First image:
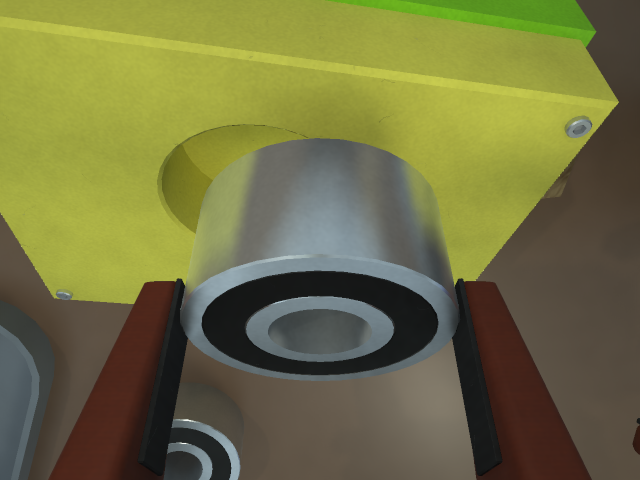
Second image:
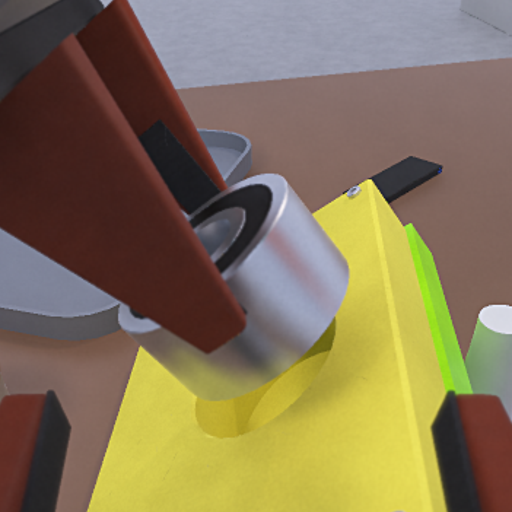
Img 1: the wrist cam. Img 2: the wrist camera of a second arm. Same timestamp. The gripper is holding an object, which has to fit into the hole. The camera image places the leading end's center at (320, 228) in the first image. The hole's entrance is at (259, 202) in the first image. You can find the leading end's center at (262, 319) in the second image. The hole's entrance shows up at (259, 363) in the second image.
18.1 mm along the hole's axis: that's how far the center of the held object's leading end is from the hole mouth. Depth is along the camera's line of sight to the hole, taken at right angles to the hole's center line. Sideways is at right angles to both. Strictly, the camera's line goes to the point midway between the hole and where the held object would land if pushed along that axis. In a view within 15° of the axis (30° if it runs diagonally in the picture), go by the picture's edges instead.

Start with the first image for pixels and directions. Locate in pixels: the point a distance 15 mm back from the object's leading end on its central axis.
(320, 297)

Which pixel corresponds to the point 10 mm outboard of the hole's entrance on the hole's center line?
(255, 236)

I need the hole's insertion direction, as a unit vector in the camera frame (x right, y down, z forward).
[0.00, -0.80, 0.60]

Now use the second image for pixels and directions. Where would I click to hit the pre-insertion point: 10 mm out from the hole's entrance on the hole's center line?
(235, 338)

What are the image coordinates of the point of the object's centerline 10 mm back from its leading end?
(233, 288)

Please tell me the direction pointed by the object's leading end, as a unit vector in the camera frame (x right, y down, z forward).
[0.61, 0.64, 0.47]

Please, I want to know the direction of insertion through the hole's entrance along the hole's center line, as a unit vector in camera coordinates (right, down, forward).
[0.61, 0.64, 0.47]

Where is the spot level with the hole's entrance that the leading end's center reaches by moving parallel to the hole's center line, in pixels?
(309, 369)

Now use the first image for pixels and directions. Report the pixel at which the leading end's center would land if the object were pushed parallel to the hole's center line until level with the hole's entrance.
(320, 161)

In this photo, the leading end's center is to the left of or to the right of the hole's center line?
Right

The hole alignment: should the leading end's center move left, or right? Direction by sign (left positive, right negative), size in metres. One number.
+0.013

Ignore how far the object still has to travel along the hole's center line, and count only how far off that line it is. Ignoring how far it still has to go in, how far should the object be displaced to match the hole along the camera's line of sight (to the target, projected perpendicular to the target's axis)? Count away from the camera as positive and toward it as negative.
+15 mm

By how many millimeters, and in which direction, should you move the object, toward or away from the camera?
15 mm away from the camera
